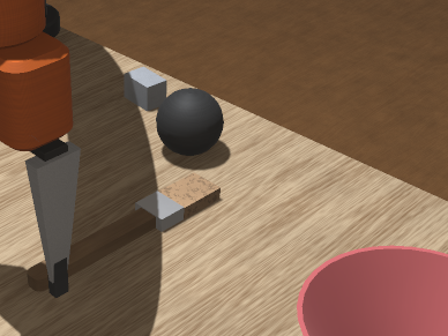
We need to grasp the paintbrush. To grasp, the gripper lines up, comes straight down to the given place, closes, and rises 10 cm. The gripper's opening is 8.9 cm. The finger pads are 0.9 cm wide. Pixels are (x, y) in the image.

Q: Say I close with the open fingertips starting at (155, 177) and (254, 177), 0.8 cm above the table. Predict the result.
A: A finger catches its edge, and pushes it aside.
